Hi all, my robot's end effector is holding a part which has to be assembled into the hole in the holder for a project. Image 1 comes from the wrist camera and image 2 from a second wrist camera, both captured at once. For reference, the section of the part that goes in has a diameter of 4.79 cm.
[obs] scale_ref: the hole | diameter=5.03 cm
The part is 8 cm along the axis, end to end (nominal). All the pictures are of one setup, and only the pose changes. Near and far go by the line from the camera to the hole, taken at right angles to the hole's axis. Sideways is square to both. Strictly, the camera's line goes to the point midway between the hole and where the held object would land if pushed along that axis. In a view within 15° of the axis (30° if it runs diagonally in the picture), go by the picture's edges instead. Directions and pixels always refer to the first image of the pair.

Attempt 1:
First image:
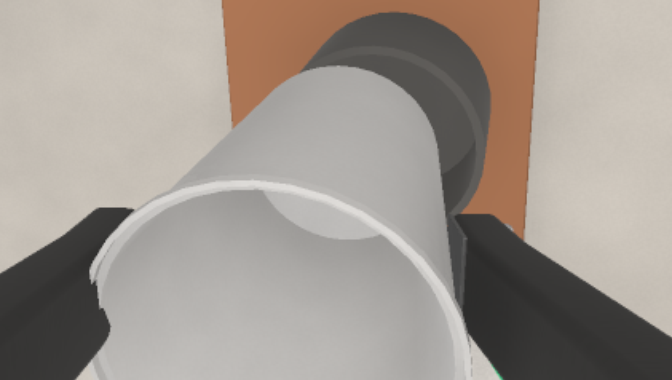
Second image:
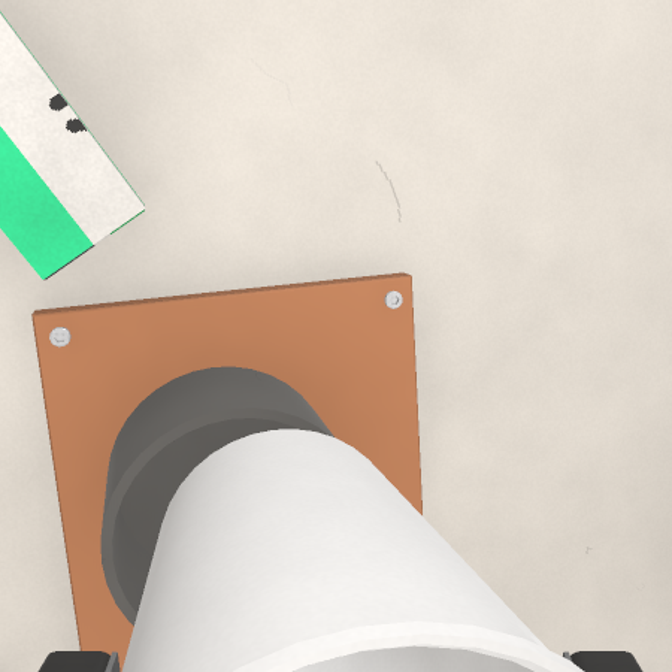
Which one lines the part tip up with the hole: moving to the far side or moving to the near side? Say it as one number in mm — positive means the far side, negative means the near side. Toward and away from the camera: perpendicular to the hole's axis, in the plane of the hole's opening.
-3
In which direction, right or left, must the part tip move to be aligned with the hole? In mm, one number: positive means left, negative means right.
-7
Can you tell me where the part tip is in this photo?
x=341, y=157
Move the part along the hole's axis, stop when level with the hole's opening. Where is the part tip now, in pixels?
x=346, y=147
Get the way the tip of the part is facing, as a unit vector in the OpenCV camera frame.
[0.21, -0.38, 0.90]

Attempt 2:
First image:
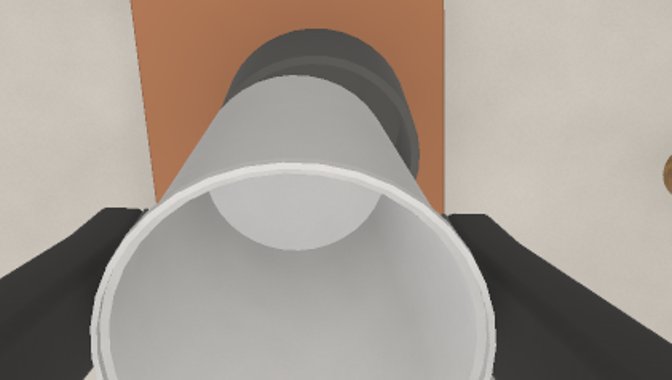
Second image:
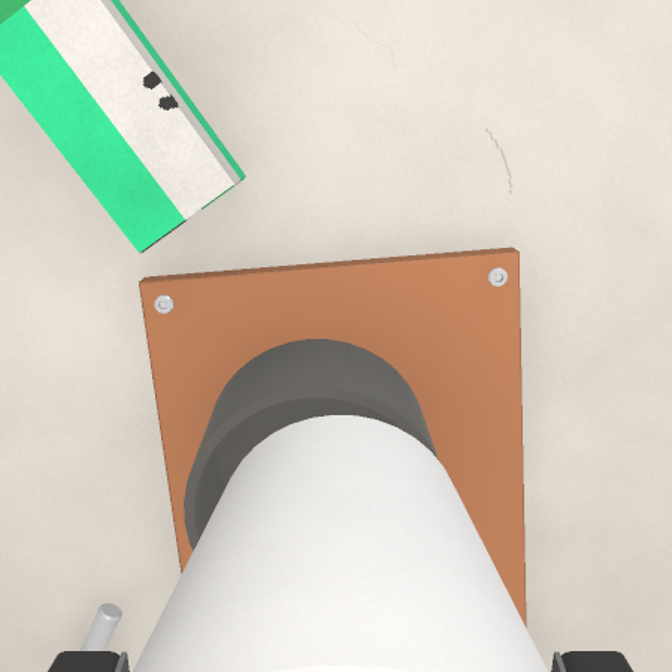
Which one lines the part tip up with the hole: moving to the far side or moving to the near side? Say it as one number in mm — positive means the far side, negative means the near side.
0
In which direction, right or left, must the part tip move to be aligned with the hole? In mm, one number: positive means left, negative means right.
-5
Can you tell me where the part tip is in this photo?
x=295, y=167
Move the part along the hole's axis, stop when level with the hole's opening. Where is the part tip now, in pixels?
x=296, y=158
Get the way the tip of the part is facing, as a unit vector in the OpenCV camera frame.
[0.01, -0.32, 0.95]

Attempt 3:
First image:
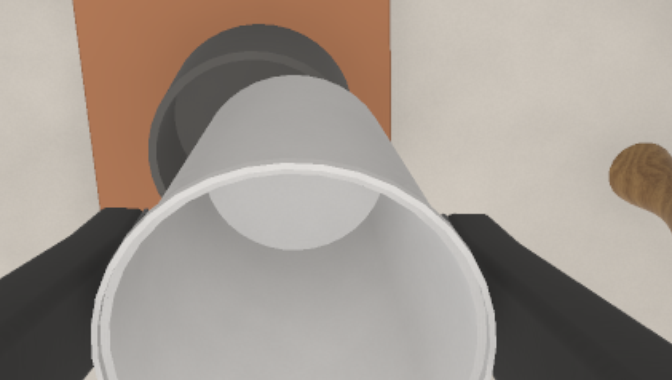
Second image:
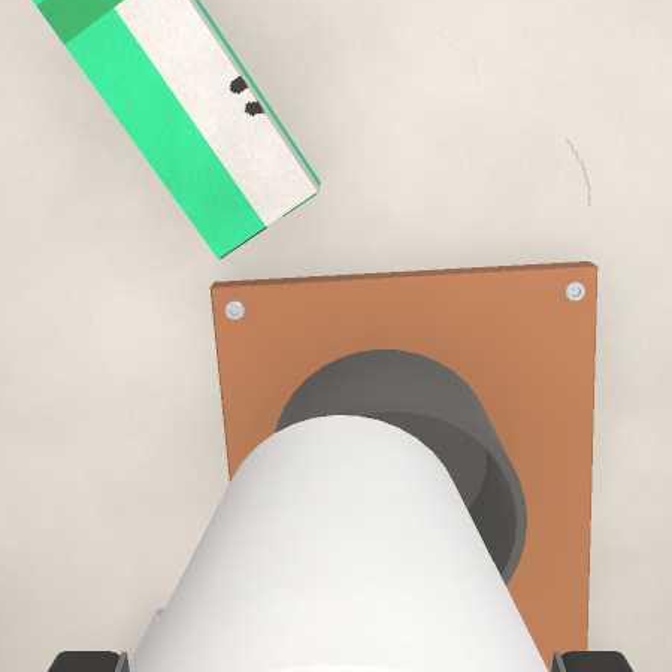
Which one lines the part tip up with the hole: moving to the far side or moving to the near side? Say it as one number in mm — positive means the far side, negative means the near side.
-1
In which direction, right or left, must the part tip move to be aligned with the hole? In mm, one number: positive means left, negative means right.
10
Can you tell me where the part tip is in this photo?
x=294, y=166
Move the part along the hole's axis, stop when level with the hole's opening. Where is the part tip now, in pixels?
x=294, y=162
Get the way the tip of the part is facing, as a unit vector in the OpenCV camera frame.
[0.01, -0.32, 0.95]

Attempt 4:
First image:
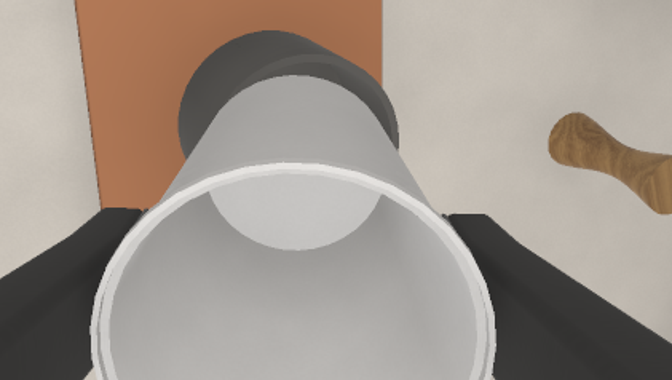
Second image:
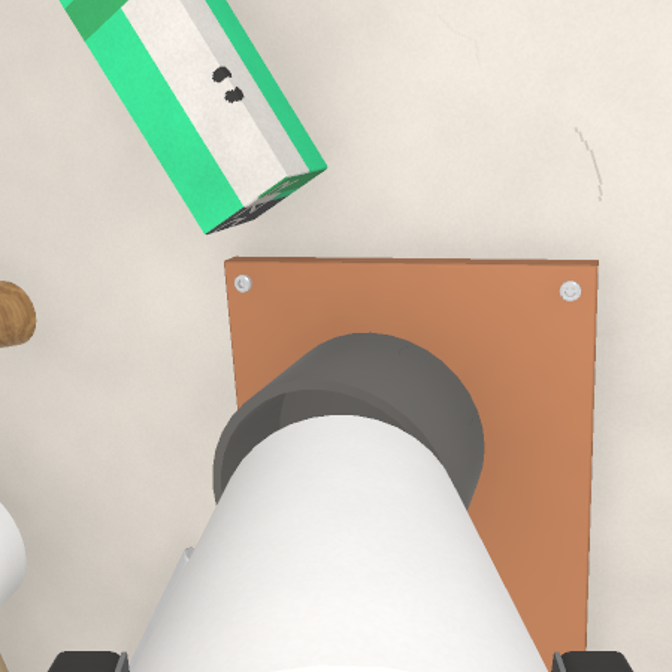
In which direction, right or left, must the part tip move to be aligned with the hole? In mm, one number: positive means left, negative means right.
-6
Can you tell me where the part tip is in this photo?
x=295, y=167
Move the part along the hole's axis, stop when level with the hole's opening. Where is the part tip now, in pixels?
x=285, y=156
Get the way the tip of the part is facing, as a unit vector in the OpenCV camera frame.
[0.01, -0.32, 0.95]

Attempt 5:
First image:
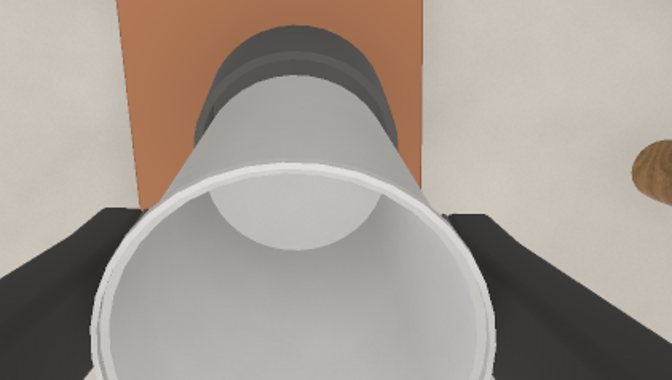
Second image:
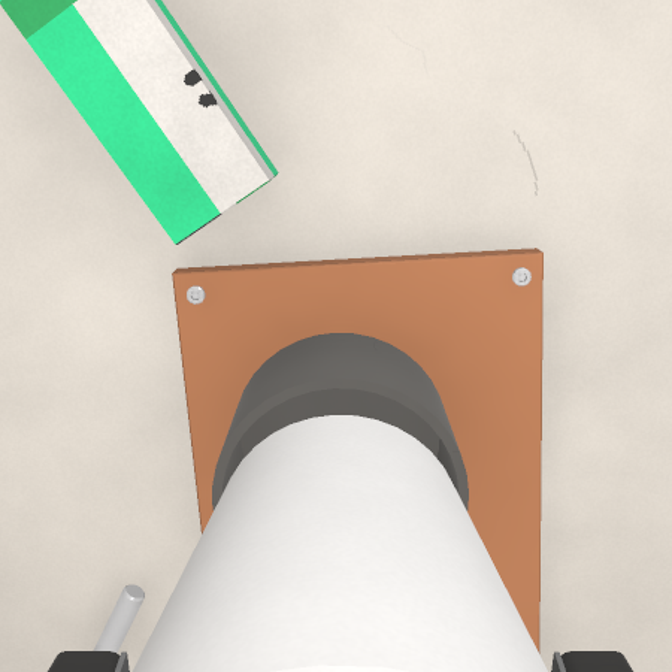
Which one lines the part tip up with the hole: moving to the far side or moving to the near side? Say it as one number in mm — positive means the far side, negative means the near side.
0
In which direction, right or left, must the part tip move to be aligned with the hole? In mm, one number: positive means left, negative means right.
0
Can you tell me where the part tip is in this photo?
x=295, y=167
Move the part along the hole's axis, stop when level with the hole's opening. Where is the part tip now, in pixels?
x=295, y=151
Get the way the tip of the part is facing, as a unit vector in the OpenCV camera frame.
[0.01, -0.32, 0.95]

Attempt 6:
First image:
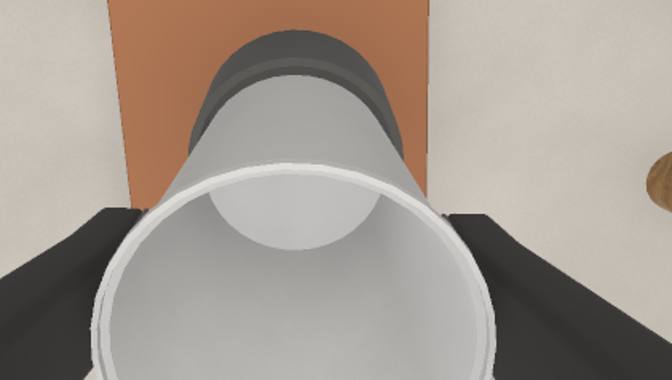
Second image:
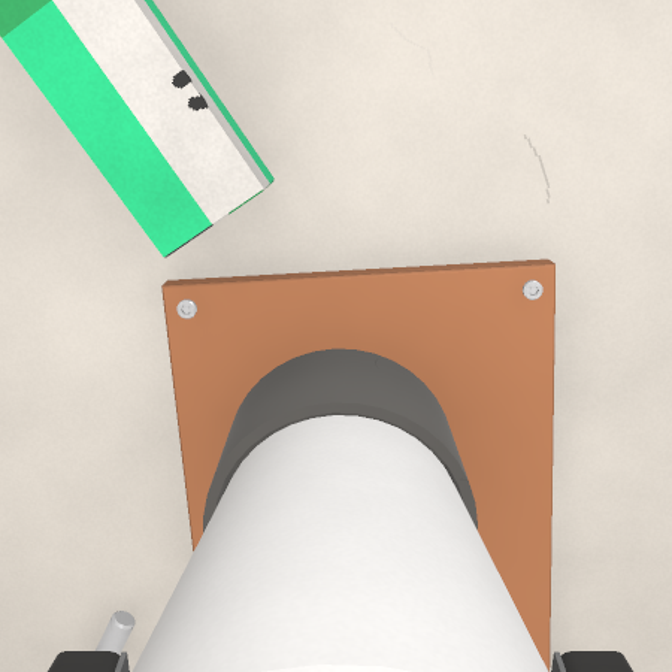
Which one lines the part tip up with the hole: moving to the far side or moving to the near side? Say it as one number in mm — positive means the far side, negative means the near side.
-1
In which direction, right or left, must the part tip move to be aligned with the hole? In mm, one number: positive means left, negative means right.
0
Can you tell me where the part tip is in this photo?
x=294, y=166
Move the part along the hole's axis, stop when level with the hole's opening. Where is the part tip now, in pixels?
x=294, y=166
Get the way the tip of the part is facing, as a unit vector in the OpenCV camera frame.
[0.01, -0.32, 0.95]
